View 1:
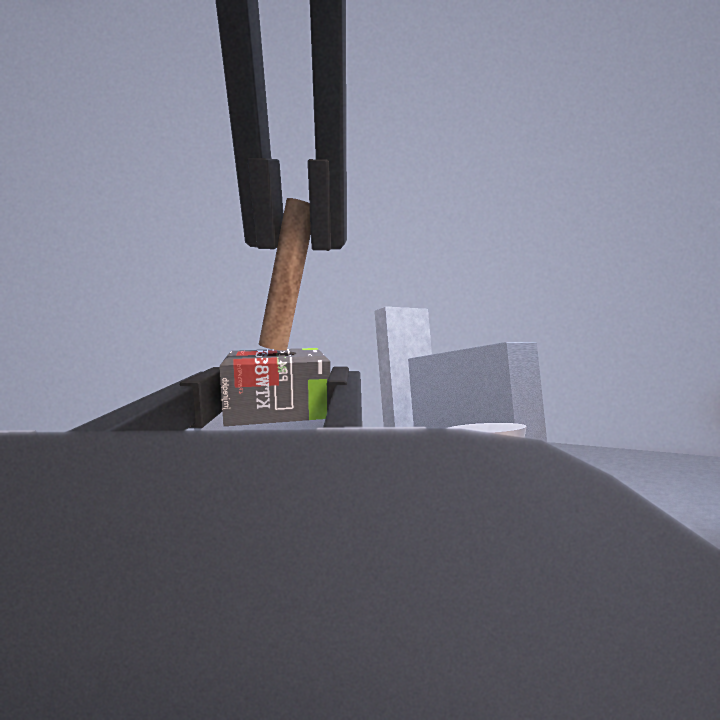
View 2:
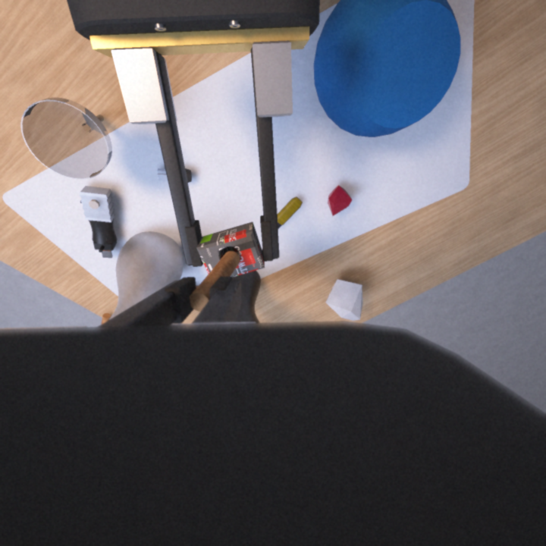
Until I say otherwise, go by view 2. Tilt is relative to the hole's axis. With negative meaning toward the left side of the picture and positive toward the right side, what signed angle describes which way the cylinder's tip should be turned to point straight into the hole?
-13.0°

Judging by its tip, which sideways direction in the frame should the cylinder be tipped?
Left

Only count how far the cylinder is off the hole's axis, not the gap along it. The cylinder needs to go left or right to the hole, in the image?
Left

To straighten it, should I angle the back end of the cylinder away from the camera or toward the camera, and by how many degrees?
Toward the camera, 3.3 degrees
